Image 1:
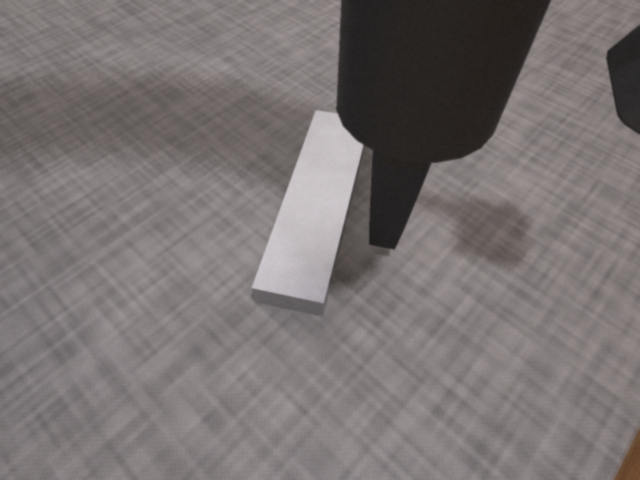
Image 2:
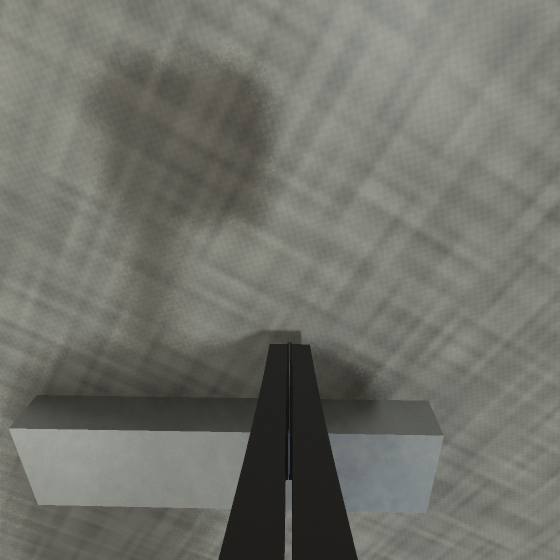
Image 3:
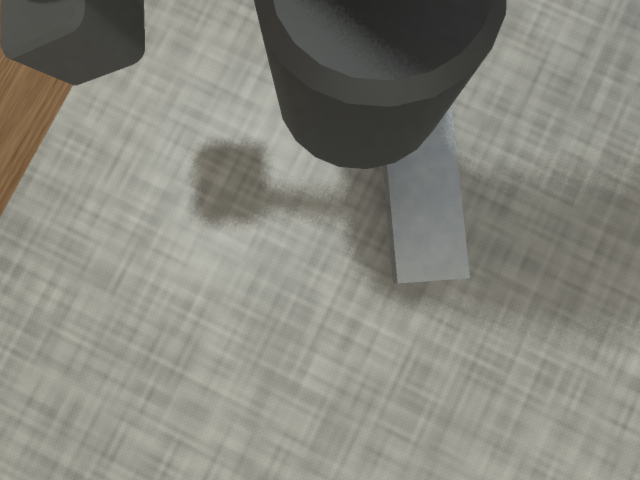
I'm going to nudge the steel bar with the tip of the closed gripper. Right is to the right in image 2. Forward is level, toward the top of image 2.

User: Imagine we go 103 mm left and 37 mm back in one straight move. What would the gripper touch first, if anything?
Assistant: The steel bar
